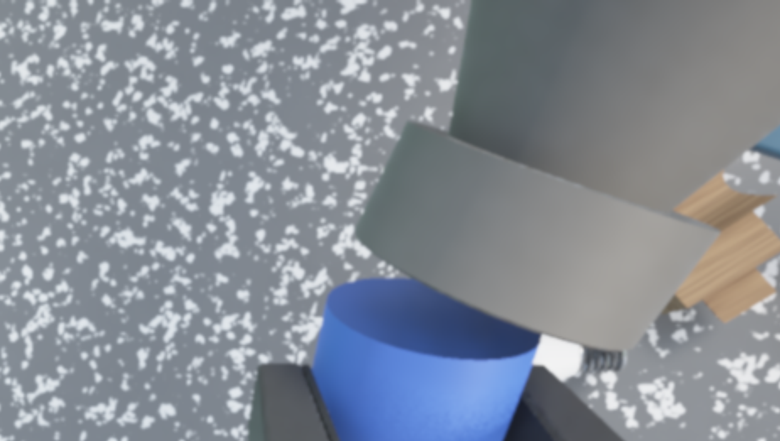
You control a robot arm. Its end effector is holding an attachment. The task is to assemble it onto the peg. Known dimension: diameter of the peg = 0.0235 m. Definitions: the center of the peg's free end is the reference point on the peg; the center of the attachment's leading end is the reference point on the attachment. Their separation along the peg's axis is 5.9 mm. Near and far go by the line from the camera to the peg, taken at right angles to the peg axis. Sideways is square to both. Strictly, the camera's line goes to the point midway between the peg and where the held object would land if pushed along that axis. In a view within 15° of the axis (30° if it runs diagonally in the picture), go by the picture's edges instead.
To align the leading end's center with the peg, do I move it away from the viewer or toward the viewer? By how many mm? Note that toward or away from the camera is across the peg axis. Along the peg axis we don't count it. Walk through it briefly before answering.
Leading end at (485, 282), peg at (429, 314)
Gap along the axis ≈ 5.9 mm
Pushed straight on, it lands at (469, 331)
Its miss has a component of 8.9 px toward the viewer
Scale that way ≈ 3.23 px/mm
Offset = 8.9 / 3.23 = 2.8 mm
Final answer: 2.8 mm away
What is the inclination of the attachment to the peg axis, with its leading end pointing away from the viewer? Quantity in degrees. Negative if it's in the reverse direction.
-8
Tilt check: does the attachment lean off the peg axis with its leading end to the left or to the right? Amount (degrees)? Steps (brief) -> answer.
Leading end at (485, 282)
20 mm back along its center line: (601, 90)
If it were straight, that would be at (552, 81)
The difference has a component of 53.2 px to the right
At about 12.24 px/mm, that's 53.2 / 12.24 = 4.3 mm
Its back end leans asin(4.3 / 20) = 12° that way, so its leading end points to the left
Final answer: 12° left
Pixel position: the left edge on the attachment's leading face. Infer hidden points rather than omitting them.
(355, 229)
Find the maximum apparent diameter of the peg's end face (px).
217
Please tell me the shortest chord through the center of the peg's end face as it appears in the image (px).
73
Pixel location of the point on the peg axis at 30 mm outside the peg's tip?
(514, 28)
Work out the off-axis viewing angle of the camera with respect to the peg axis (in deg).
69
